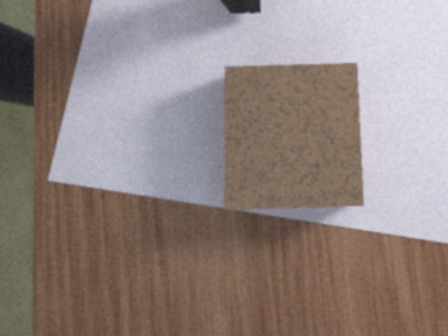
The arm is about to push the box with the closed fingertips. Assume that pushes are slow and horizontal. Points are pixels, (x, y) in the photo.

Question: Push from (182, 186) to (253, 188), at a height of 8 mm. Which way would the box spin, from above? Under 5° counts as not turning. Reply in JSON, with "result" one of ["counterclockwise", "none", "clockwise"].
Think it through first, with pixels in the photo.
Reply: In the photo, it goes mostly right.
The center of mass is at (293, 135).
The push's line passes below the center of mass.
Pushing right, below the center of mass, turns it counterclockwise.
Answer: {"result": "counterclockwise"}
